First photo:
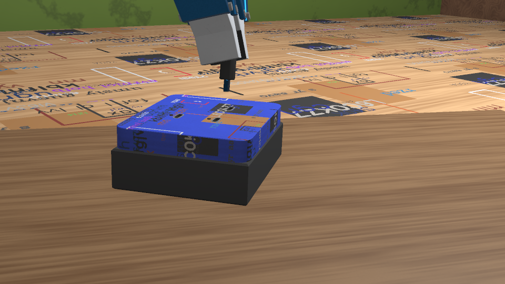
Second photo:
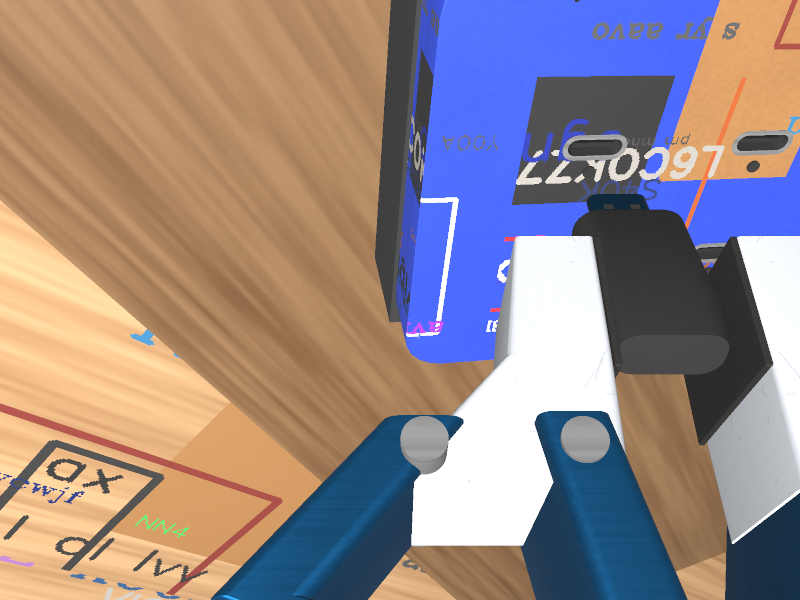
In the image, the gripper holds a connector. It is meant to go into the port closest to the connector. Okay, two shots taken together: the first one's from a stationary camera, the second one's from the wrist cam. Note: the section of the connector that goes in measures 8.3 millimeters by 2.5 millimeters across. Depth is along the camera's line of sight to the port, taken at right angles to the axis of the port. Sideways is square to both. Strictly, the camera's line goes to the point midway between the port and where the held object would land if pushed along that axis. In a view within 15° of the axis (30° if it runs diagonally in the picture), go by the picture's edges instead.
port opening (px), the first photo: [230, 108]
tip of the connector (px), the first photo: [226, 91]
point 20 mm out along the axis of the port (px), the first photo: [231, 74]
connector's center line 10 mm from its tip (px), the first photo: [227, 74]
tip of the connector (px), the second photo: [615, 200]
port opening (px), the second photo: [595, 147]
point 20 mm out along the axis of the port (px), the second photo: [648, 228]
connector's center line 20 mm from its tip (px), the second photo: [648, 293]
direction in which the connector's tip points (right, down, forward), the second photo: [0.00, -0.67, 0.74]
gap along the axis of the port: 10.0 mm
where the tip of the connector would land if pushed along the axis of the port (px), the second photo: [591, 162]
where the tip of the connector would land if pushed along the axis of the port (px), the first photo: [225, 108]
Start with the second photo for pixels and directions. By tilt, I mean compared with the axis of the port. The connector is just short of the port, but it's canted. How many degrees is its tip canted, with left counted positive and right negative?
-7°
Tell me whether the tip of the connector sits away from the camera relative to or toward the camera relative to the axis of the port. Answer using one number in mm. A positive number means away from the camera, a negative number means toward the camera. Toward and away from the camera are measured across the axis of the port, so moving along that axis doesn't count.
2.0
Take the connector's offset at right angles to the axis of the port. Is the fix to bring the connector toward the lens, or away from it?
Toward the lens, 2.0 mm.
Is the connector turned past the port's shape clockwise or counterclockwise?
counterclockwise
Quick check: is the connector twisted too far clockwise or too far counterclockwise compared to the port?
counterclockwise
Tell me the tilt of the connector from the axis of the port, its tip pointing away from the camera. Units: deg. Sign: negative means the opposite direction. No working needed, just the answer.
6
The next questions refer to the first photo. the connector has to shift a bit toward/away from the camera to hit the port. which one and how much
toward, 0.7 mm
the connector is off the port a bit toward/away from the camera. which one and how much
away, 0.7 mm
